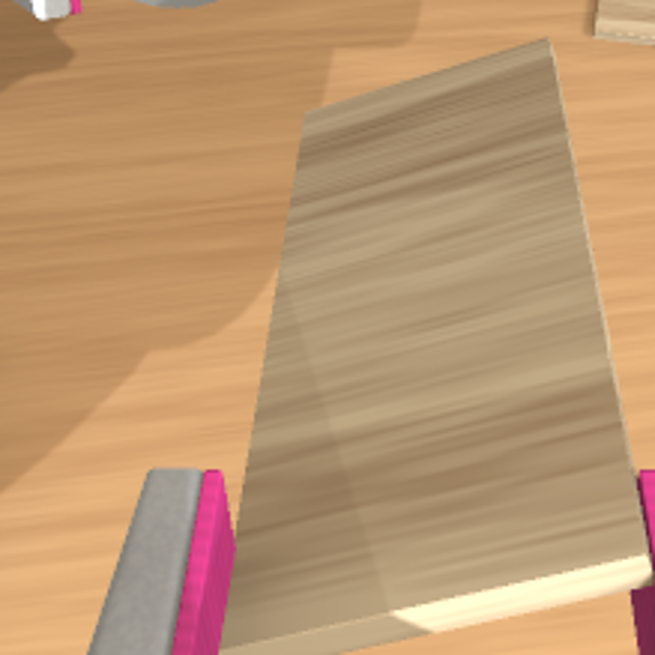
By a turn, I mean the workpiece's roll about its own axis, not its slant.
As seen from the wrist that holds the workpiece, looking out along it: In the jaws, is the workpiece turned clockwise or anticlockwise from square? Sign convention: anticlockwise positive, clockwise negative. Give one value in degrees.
19
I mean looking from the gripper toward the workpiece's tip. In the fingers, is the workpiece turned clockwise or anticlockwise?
Anticlockwise
